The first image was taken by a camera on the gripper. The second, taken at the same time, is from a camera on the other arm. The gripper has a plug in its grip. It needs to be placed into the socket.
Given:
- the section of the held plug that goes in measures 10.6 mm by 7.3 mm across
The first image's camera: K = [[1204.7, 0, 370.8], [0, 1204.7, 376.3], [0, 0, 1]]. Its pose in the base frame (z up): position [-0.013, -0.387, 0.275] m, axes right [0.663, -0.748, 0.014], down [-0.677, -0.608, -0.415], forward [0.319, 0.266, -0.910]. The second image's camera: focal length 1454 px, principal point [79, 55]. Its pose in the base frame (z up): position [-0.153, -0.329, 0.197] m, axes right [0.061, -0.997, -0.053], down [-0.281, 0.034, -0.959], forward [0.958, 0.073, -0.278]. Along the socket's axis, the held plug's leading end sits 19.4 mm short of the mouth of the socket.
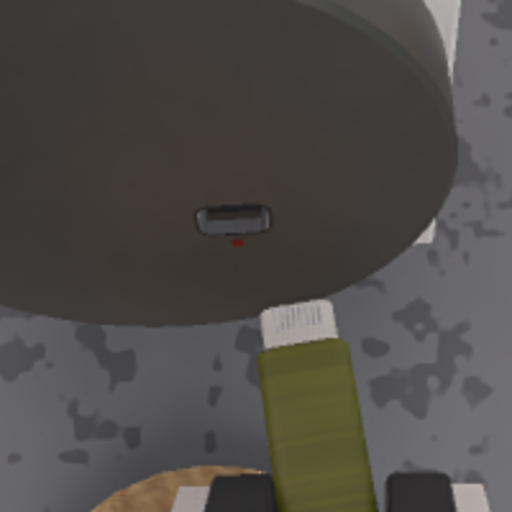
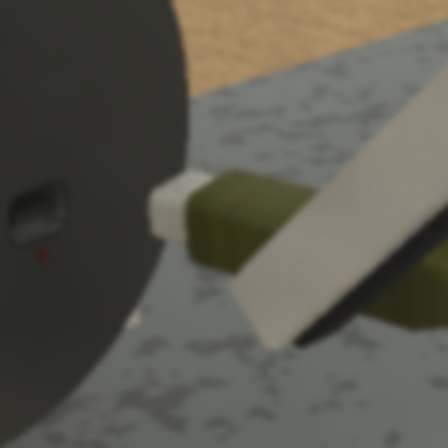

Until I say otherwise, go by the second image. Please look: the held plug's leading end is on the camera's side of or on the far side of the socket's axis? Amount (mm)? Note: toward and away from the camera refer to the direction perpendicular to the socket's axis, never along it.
far side, 6 mm
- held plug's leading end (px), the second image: [172, 203]

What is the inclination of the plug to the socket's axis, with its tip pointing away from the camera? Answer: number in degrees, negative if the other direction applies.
-4
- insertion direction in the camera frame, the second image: [-0.67, -0.17, 0.72]
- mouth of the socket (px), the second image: [38, 213]
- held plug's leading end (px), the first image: [296, 314]
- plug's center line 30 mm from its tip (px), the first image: [327, 505]
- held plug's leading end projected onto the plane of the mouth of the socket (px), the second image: [81, 172]
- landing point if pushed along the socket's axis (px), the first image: [290, 202]

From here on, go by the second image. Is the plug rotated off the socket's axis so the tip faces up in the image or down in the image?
down

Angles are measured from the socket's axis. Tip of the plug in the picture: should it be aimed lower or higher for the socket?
higher
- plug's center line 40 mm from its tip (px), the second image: [419, 272]
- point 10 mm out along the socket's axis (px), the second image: [83, 230]
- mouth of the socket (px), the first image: [233, 220]
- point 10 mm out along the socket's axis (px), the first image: [235, 275]
